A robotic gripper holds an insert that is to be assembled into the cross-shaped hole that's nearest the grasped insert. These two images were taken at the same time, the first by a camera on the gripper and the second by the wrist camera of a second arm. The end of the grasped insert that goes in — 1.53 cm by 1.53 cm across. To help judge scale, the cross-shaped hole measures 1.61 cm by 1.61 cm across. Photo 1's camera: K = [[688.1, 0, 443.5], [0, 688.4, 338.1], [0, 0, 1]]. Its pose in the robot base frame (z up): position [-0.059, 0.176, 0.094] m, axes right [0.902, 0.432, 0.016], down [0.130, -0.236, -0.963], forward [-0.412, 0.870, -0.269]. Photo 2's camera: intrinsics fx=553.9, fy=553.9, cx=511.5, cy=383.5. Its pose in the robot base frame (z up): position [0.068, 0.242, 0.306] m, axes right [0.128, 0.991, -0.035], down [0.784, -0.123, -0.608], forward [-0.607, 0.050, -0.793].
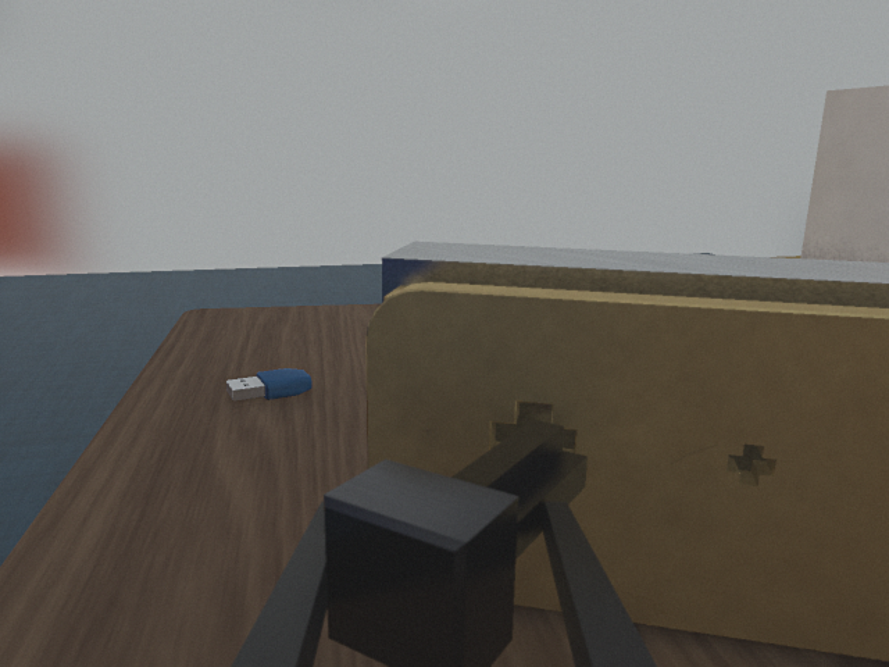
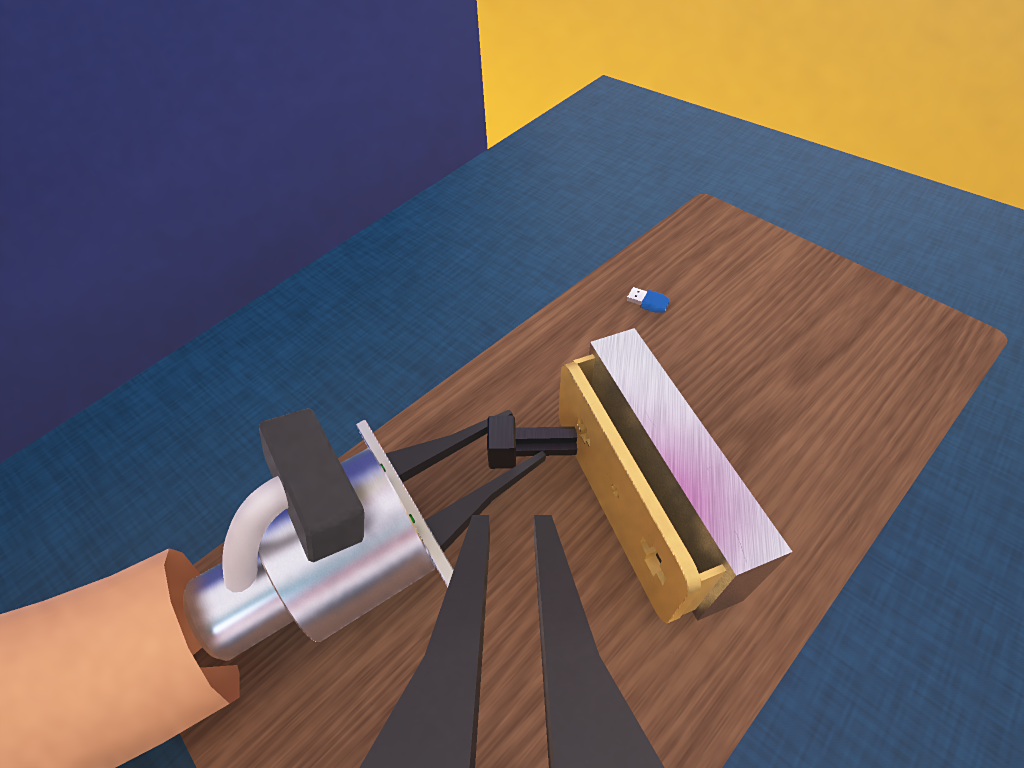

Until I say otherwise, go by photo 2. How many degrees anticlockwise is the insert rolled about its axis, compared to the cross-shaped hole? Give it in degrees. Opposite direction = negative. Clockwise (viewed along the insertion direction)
1
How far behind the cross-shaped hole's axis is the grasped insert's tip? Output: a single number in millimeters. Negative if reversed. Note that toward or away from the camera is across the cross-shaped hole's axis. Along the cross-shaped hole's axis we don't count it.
-0.9
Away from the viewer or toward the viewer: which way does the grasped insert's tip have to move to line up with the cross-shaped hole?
Away
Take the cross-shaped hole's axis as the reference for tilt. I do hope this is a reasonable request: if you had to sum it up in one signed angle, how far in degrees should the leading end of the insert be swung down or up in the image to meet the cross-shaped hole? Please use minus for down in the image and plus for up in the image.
+18°
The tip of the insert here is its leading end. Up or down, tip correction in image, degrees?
Up 18°
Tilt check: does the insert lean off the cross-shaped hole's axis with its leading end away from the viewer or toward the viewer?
Toward
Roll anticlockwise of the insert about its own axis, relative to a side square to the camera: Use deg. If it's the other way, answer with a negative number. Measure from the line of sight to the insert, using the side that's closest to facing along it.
33
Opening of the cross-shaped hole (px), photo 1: [532, 442]
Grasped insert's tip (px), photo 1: [546, 461]
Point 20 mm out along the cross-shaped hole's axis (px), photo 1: [520, 491]
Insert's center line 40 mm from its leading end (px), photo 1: [427, 563]
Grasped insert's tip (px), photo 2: [575, 440]
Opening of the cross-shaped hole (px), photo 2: [583, 431]
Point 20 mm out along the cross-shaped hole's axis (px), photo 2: [550, 443]
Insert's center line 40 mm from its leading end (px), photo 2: [504, 442]
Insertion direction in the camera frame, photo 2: [0.94, -0.30, 0.19]
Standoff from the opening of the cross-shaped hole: 6.2 mm
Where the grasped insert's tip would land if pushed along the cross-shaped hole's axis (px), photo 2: [585, 437]
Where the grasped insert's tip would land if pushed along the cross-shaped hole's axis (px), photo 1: [549, 448]
